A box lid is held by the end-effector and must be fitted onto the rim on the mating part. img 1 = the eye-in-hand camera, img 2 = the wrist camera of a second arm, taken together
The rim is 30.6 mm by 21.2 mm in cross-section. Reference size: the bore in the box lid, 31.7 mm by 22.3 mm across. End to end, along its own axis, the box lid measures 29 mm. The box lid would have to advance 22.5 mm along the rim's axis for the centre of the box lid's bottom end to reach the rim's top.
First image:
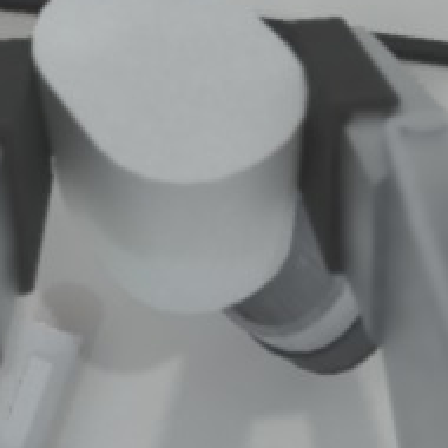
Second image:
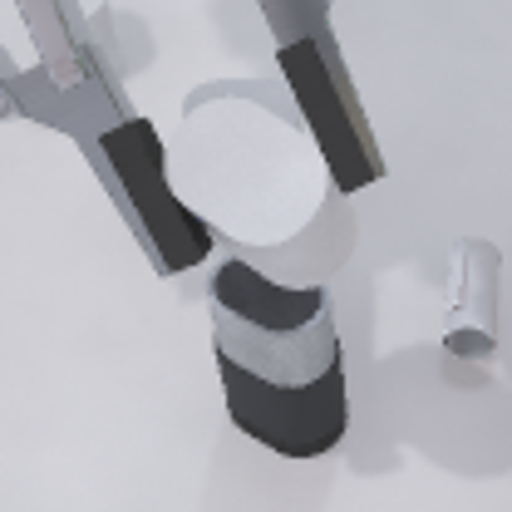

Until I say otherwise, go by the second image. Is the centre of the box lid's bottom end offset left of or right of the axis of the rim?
right
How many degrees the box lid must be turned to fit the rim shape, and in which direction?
4° counterclockwise
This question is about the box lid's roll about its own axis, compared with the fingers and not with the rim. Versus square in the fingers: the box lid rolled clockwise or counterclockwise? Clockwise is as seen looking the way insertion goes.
counterclockwise
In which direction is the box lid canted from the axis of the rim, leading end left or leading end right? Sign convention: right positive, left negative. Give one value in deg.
13
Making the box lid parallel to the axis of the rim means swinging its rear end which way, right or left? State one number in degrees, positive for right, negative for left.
13
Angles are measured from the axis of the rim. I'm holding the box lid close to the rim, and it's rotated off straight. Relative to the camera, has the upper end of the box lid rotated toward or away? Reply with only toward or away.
toward
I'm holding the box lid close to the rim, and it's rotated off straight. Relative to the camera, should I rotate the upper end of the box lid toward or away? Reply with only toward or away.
away
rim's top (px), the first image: (256, 243)
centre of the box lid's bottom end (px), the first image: (173, 203)
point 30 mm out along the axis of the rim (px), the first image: (201, 194)
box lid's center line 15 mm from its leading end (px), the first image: (169, 134)
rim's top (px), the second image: (267, 291)
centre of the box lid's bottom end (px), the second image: (284, 222)
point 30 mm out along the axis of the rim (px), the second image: (252, 199)
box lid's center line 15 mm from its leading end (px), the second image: (265, 196)
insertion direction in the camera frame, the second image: [-0.04, 0.55, 0.84]
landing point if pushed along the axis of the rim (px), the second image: (294, 289)
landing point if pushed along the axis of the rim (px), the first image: (217, 238)
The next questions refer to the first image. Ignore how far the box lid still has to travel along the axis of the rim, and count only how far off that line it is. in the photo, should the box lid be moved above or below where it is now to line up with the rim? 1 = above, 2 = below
2
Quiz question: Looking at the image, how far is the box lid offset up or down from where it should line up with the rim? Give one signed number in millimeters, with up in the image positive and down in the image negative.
+1.2 mm
